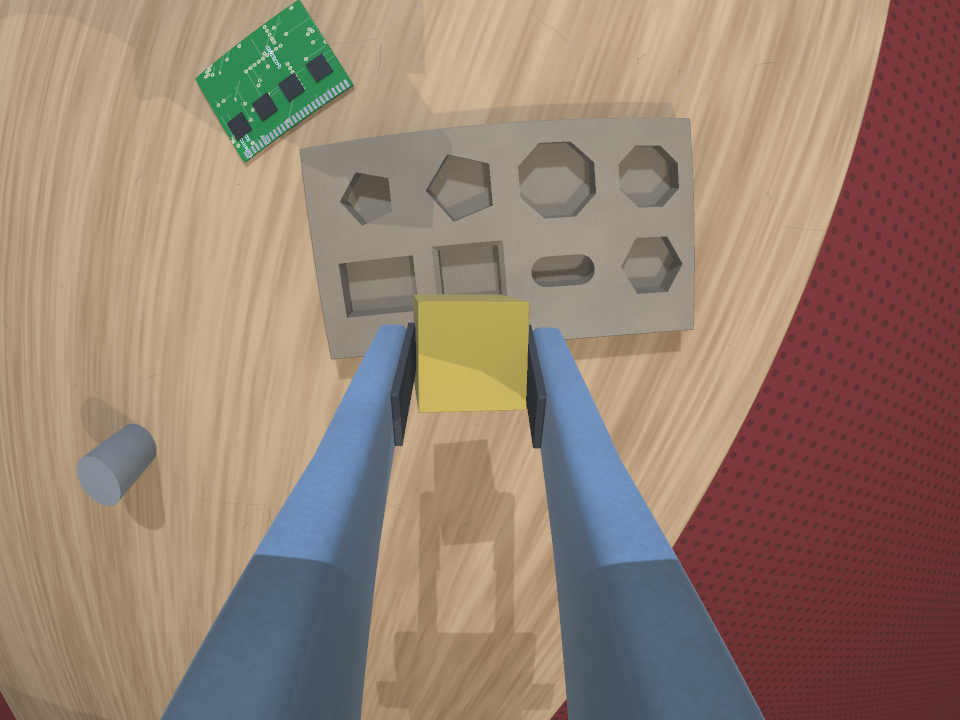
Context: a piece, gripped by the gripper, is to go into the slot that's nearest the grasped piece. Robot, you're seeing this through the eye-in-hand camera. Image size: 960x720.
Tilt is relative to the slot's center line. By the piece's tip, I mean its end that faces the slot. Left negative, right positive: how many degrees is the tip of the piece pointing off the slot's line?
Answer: -9°
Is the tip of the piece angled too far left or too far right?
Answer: Too far left
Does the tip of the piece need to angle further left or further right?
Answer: Further right
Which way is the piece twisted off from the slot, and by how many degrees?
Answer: Clockwise, 7°
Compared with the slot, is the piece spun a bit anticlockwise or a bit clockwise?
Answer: clockwise
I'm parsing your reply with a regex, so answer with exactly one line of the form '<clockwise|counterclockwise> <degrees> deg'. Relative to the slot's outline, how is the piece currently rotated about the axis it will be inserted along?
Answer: clockwise 7 deg
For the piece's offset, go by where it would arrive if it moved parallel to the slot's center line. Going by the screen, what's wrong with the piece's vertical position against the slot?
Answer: It's low
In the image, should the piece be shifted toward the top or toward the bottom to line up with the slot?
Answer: Toward the top
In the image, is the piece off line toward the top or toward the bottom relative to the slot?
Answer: Toward the bottom
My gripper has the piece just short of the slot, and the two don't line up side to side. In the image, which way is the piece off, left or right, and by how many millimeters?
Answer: Left, 1.7 mm
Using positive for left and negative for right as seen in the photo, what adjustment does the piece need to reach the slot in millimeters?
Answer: -1.7 mm
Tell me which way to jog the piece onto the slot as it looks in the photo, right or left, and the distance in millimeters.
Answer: Right, 1.7 millimeters
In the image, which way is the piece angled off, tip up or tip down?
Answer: Tip down
